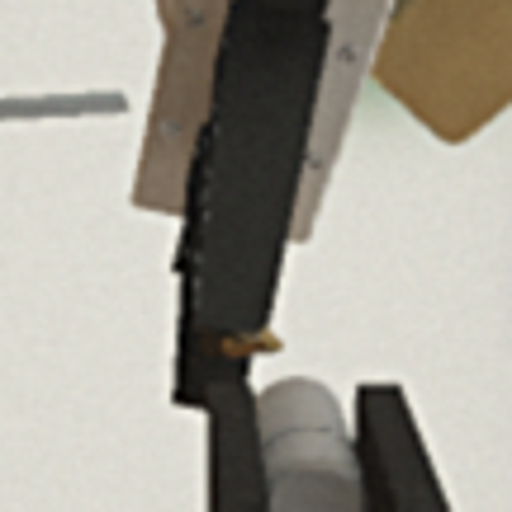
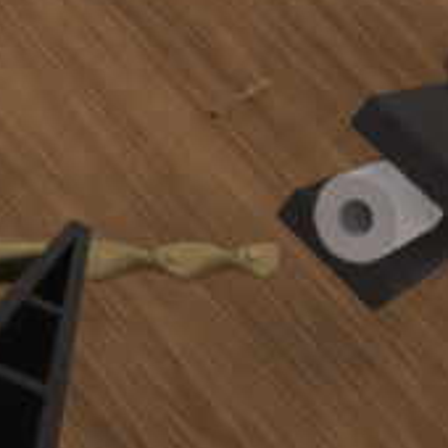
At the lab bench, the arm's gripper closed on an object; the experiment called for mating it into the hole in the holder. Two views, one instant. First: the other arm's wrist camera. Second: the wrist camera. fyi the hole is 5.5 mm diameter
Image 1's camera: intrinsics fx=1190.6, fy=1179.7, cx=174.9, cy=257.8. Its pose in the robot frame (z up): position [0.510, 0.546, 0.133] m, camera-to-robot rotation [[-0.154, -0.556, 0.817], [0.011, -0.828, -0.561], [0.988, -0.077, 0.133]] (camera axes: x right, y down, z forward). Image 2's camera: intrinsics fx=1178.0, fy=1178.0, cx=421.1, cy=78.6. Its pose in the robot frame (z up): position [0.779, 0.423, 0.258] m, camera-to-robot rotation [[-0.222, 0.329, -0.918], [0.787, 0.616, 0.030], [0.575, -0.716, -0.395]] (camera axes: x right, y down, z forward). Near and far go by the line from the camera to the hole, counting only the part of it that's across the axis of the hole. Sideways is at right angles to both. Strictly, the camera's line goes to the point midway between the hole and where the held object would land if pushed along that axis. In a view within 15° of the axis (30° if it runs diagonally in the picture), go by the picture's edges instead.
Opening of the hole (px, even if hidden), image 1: (295, 417)
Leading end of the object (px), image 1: (272, 340)
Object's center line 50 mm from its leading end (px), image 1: (215, 345)
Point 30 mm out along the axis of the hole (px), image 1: (278, 332)
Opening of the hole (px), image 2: (355, 218)
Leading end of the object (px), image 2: (272, 262)
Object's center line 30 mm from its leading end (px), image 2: (51, 262)
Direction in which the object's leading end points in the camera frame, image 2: [0.68, 0.11, 0.72]
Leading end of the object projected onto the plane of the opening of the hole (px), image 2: (351, 225)
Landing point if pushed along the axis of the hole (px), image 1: (286, 416)

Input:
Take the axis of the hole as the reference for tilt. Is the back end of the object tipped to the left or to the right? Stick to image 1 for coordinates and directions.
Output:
left

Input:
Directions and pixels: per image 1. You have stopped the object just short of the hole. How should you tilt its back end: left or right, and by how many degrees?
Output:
Right, 13°

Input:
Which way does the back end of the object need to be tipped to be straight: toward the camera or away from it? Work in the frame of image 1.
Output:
The back end needs to be tipped toward the camera.

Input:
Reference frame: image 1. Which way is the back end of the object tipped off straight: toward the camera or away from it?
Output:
The back end is tipped away from the camera.

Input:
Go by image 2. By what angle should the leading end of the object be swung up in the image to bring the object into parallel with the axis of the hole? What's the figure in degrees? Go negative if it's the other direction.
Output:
19

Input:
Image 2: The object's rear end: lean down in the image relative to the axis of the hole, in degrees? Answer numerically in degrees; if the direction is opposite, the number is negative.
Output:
-19

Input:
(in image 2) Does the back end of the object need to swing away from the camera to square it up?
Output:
No

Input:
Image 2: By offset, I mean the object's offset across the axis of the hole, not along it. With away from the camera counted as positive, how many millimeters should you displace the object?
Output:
-1.1 mm

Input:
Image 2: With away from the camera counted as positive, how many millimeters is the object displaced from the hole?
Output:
1.1 mm
